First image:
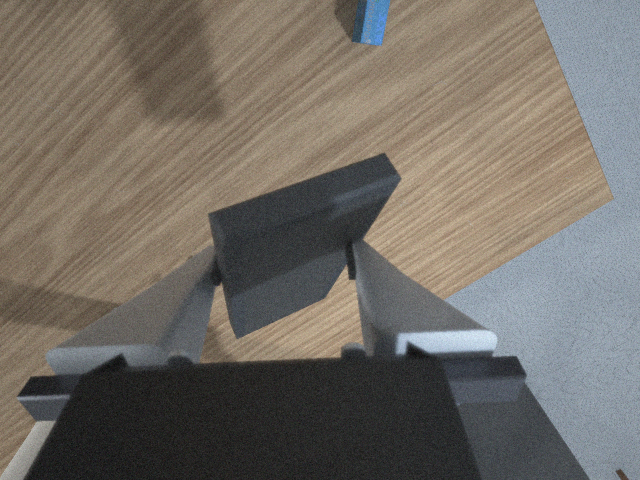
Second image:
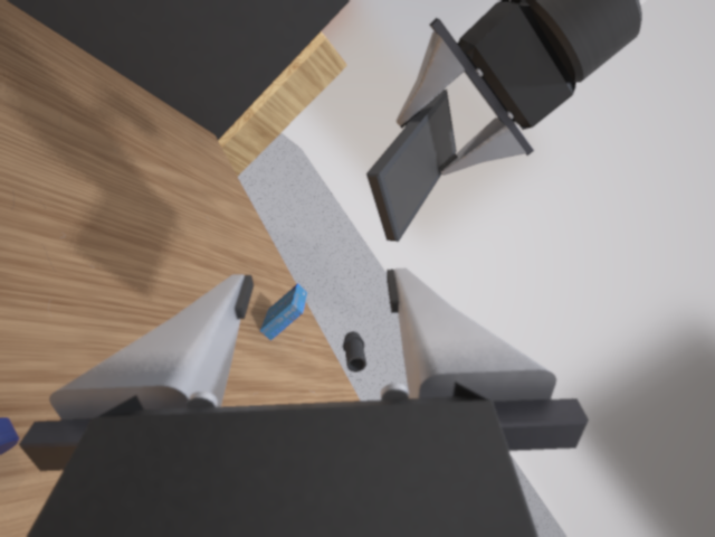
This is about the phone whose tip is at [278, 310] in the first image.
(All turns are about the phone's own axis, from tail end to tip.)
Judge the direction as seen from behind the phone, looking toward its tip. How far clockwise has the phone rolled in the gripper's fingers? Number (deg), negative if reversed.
-25

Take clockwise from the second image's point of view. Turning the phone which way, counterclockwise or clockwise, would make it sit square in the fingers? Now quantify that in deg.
Counterclockwise, 25 deg
